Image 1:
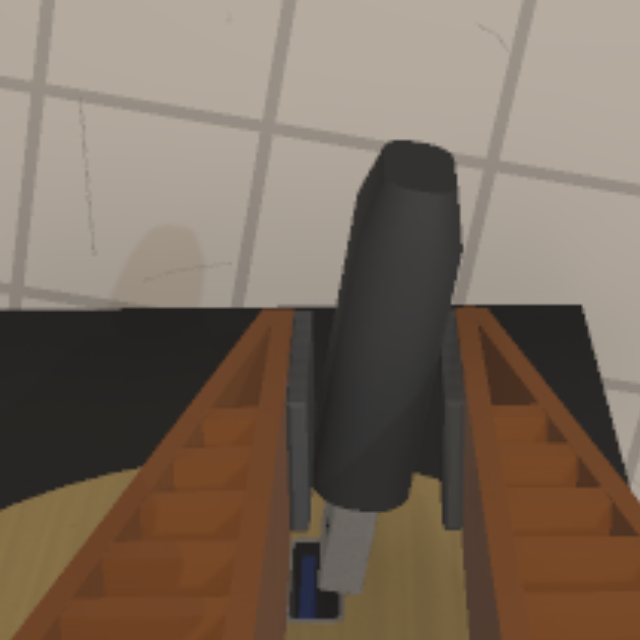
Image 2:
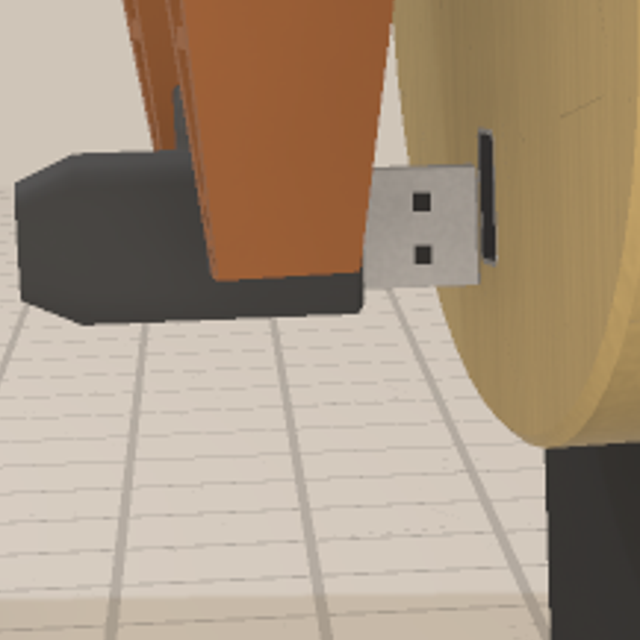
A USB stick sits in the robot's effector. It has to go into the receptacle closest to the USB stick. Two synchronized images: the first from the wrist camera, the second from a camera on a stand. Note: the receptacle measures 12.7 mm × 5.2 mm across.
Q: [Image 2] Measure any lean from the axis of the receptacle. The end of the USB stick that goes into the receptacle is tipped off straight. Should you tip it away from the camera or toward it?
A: away

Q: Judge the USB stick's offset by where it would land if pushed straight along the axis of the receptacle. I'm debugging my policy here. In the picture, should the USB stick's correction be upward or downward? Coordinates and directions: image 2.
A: Upward

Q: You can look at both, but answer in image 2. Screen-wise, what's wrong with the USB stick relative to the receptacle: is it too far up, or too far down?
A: It's too far down on the screen.

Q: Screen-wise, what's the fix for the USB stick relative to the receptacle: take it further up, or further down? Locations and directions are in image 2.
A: Take it further up on the screen.

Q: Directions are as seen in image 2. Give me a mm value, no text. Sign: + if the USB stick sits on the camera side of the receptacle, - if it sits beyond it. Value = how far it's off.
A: -2.8

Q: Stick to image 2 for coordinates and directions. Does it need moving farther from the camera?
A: No.

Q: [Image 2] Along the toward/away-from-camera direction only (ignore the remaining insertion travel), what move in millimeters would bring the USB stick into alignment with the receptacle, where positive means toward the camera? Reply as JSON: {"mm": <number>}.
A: {"mm": 2.8}
